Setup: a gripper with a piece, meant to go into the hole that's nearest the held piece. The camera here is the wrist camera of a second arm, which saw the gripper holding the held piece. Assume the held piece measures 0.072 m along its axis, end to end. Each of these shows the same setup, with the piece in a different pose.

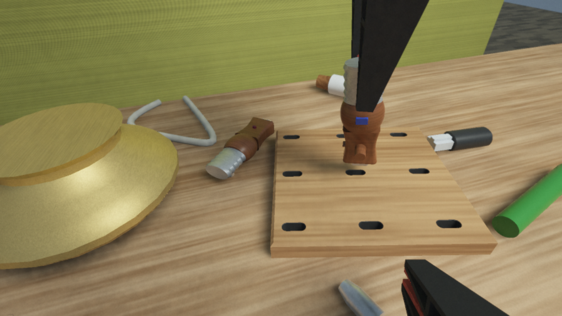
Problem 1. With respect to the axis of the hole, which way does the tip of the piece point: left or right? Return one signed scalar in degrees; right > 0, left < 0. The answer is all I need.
4
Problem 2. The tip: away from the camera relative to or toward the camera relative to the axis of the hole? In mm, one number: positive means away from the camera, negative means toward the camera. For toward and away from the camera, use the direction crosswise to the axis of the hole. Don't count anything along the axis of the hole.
0.5
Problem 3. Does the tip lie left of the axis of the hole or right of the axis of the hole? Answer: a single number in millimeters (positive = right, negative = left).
1.6
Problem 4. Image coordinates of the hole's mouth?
(355, 172)
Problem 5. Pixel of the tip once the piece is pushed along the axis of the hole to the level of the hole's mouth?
(358, 172)

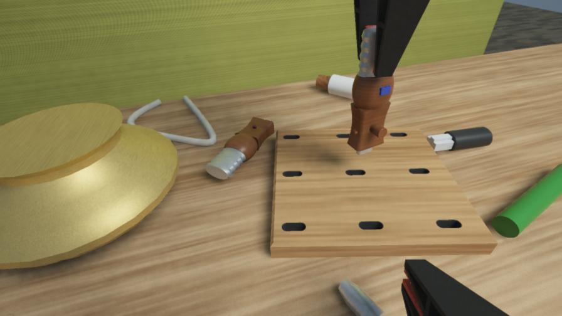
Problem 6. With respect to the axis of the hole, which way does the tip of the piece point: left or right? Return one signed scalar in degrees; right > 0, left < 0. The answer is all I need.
2
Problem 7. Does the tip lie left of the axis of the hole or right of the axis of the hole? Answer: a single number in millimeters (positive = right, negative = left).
3.2
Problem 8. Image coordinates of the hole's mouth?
(355, 172)
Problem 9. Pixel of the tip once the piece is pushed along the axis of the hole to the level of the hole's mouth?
(360, 173)

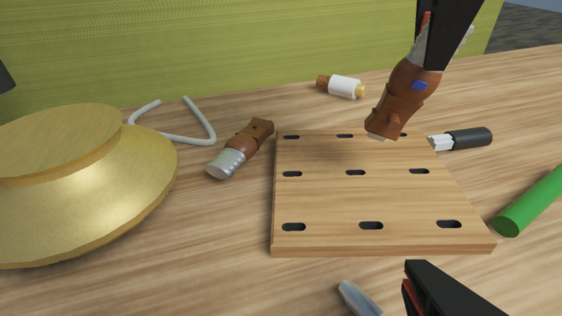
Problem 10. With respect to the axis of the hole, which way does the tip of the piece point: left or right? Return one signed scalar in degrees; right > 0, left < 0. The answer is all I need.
-18
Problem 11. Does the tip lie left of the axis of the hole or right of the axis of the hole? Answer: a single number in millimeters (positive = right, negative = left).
8.3
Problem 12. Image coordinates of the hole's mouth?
(355, 172)
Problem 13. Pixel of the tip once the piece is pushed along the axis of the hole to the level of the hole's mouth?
(368, 172)

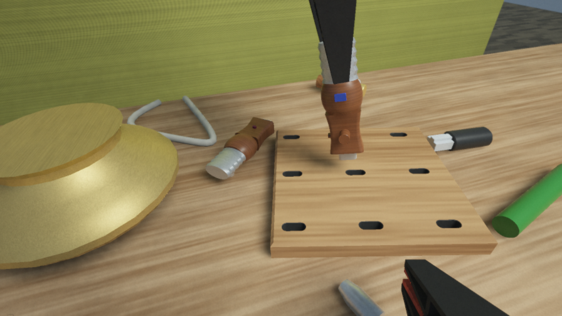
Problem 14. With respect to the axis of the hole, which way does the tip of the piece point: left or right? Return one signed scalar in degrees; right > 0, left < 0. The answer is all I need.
11
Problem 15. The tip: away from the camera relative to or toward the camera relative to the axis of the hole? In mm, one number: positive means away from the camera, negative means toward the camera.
-1.8
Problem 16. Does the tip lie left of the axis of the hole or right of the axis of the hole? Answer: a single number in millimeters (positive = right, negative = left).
-6.1
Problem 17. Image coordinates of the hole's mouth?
(355, 172)
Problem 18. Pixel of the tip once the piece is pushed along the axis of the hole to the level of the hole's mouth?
(346, 172)
